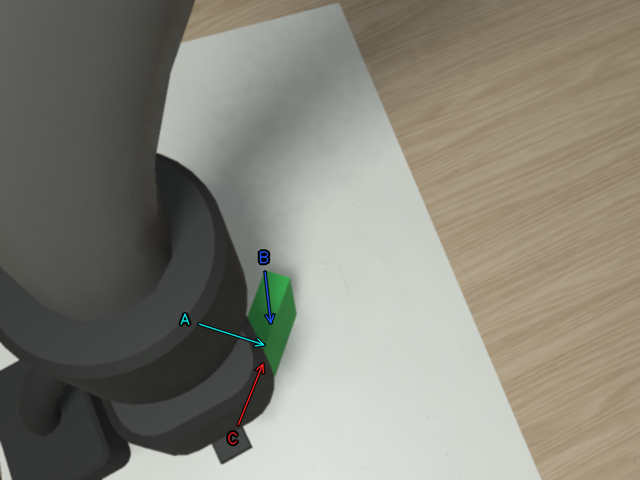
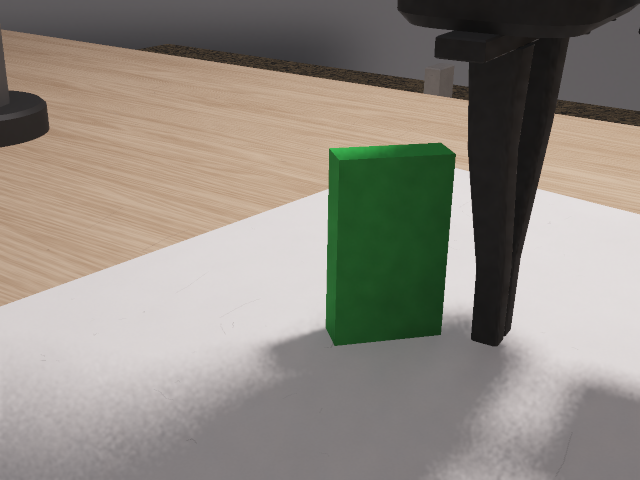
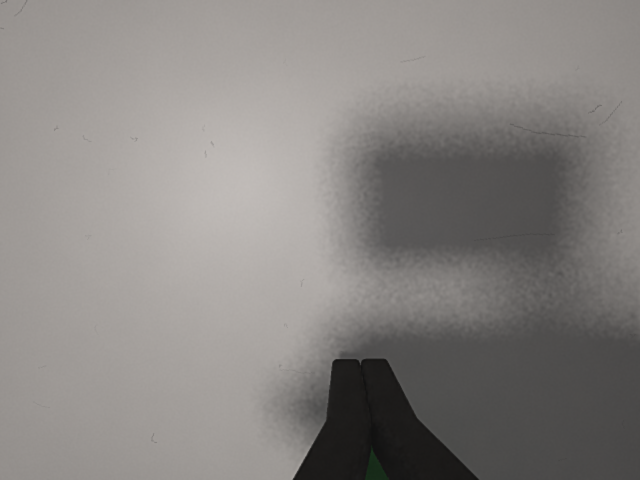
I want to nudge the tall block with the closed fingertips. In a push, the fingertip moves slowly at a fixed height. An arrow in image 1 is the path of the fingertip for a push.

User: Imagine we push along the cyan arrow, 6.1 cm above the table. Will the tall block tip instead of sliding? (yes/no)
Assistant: yes
